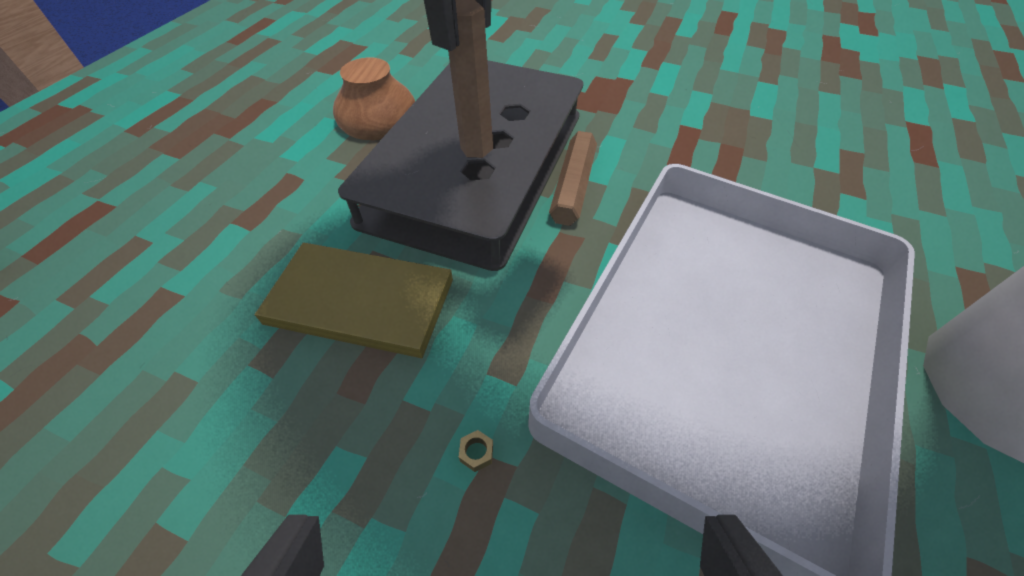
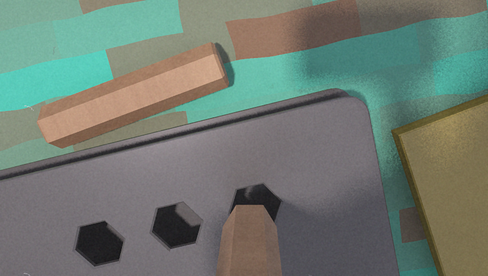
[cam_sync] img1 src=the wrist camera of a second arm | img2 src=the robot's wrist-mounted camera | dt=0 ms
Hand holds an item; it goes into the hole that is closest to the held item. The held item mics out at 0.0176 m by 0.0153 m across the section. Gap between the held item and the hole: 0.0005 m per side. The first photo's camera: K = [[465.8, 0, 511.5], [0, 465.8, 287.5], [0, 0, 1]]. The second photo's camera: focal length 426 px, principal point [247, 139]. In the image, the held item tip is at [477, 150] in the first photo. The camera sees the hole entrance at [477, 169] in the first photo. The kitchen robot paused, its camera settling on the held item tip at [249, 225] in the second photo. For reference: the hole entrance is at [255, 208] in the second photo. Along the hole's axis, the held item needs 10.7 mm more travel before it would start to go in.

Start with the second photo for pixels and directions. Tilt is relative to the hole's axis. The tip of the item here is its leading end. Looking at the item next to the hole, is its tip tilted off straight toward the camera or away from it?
Its tip is tilted off toward the camera.
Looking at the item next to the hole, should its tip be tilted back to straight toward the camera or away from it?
Its tip should be tilted back away from the camera.
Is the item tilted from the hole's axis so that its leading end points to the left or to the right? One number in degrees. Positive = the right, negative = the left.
+1
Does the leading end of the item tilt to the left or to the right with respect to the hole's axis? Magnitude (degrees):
Right, 1°
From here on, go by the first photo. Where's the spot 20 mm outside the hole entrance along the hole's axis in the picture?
[475, 138]
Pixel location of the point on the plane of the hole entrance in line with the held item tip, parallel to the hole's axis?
[478, 166]
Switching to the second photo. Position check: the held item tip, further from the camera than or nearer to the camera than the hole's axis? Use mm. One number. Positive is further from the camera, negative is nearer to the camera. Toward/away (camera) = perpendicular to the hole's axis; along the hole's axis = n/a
+1.4
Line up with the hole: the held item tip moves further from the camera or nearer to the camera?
Nearer
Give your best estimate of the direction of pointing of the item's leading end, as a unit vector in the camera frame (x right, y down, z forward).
[0.01, -0.26, 0.96]
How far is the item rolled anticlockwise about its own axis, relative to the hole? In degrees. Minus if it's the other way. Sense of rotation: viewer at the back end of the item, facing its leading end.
-14
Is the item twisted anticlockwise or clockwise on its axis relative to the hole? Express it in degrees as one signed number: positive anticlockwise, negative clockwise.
-14
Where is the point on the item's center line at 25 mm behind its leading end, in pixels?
[249, 266]
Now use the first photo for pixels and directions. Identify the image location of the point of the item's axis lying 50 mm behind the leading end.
[467, 55]
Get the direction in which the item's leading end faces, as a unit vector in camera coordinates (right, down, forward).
[0.02, 0.62, 0.78]
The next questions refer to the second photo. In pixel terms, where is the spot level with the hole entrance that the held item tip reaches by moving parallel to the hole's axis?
[249, 212]
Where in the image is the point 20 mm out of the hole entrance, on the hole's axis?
[256, 233]
